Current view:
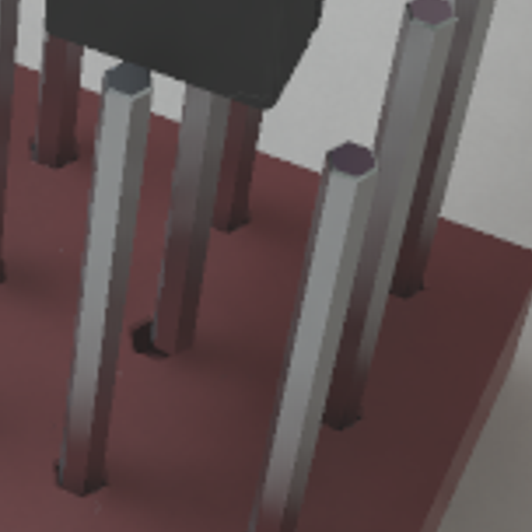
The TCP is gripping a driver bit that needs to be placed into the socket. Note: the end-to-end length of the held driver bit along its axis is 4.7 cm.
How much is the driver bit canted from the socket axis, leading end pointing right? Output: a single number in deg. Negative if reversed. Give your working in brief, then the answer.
Leading end at (172,339)
20 mm back along its center line: (197,166)
If it were straight, that would be at (198,169)
The difference has a component of 1.6 px left
At about 13.92 px/mm, that's 1.6 / 13.92 = 0.1 mm
Its top leans asin(0.1 / 20) = 0° that way
Answer: 0

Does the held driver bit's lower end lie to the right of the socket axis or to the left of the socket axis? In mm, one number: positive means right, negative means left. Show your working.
Leading end at (172,339), socket at (155,337)
Gap along the axis ≈ 0.6 mm
Pushed straight in, it lands at (171,344)
Its miss has a component of 17.1 px right
Scale that way ≈ 12.88 px/mm
Offset = 17.1 / 12.88 = 1.3 mm
Answer: 1.3
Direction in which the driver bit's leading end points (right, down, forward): [-0.01, 0.61, 0.79]
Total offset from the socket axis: 1.4 mm
